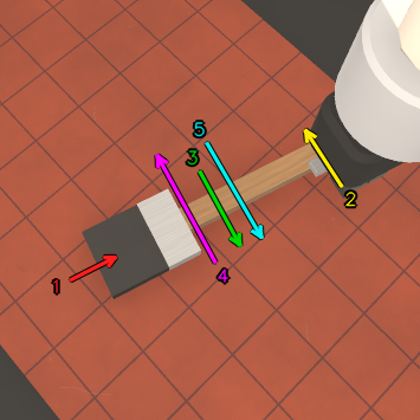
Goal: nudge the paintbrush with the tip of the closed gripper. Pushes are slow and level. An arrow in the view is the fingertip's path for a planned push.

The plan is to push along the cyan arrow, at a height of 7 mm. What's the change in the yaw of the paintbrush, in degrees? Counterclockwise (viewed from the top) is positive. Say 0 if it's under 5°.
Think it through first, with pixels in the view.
The push goes from (207, 143) to (261, 237).
In the view, it goes mostly down.
The center of mass is at (189, 218).
The push's line passes right of the center of mass.
Pushing down, right of the center of mass, turns it clockwise.
Answer: -33
